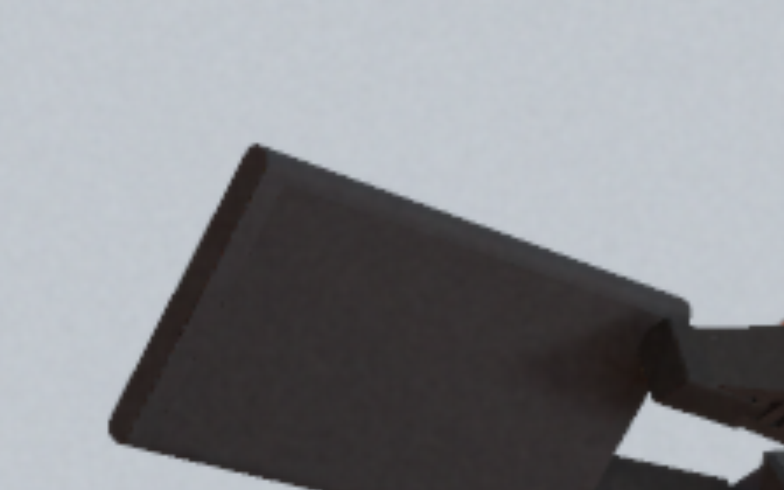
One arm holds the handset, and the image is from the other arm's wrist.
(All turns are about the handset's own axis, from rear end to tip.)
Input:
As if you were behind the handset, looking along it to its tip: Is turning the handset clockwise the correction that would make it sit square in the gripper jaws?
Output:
no
